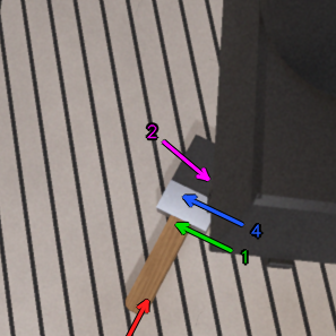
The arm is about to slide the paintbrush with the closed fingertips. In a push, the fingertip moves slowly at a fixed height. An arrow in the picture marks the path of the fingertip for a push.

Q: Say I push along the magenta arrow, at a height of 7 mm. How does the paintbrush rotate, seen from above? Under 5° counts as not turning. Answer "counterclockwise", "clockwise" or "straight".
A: clockwise
